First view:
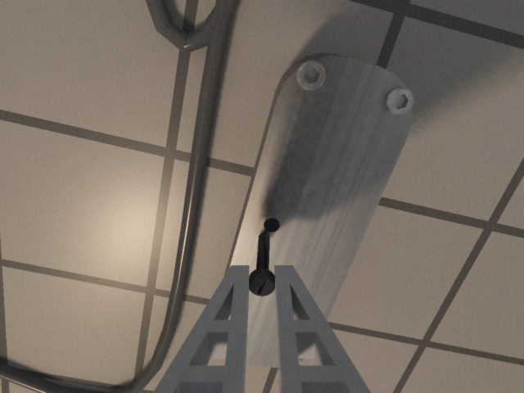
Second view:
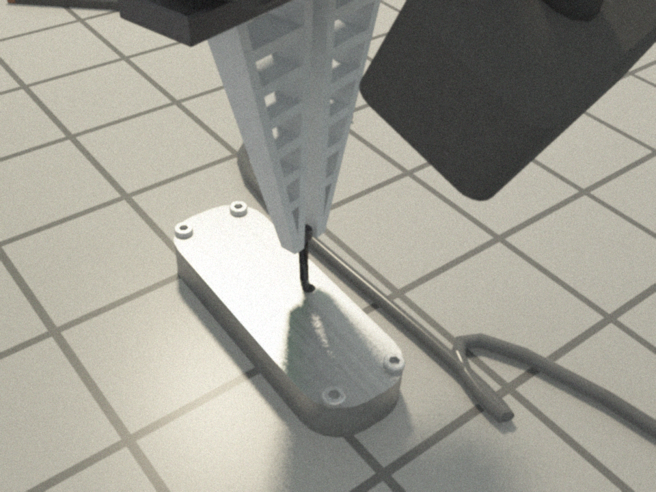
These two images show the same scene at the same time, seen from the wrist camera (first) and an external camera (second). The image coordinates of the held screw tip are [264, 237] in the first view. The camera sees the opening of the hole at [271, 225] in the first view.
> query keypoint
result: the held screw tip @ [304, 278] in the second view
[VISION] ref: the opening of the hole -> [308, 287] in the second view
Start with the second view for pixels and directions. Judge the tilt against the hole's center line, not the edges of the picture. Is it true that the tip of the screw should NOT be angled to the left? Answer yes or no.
no
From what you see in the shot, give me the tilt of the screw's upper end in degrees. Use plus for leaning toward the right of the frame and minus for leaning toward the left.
-3°
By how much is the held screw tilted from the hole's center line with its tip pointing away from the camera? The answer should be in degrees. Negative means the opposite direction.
-5
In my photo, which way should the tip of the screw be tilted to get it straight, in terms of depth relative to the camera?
Away from the camera
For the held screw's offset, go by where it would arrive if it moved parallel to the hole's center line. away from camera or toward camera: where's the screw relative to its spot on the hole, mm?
away from camera, 3.6 mm
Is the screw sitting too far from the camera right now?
Yes
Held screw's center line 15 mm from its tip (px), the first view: [262, 276]
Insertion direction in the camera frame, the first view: [0.00, -0.40, 0.91]
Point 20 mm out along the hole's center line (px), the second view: [310, 236]
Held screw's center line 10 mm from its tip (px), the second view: [303, 251]
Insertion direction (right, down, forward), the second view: [-0.04, 0.75, 0.65]
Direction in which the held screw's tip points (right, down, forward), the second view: [0.01, 0.81, 0.59]
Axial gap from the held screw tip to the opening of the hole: 0.3 mm
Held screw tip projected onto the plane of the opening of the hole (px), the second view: [304, 279]
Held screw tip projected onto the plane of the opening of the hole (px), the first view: [264, 236]
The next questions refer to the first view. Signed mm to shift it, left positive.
-2.0 mm
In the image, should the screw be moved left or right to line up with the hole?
Right
